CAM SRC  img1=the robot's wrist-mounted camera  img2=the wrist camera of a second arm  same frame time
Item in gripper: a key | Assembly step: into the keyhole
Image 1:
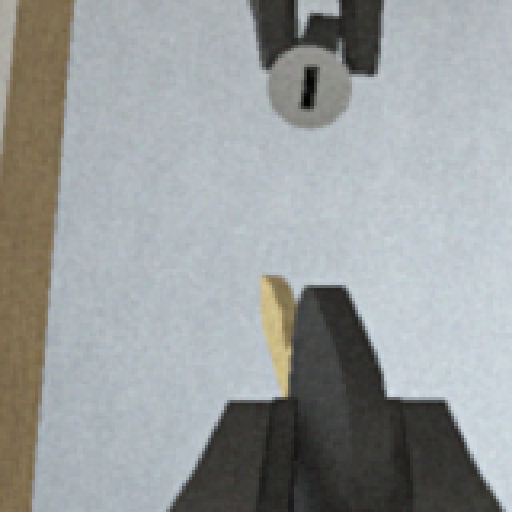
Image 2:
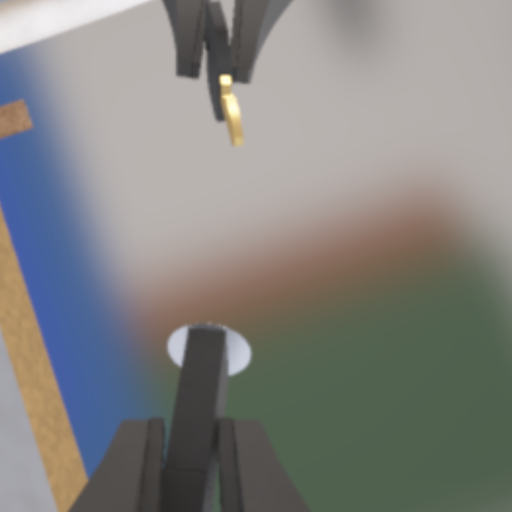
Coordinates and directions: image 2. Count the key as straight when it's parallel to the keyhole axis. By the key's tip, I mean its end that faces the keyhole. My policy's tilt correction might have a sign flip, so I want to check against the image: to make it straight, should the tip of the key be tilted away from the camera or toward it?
The tip should be tilted away from the camera.
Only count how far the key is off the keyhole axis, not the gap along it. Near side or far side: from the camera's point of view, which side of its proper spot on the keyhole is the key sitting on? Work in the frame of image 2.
Far side
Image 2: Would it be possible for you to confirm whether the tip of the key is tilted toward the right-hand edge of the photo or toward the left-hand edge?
It is tilted toward the right-hand edge.
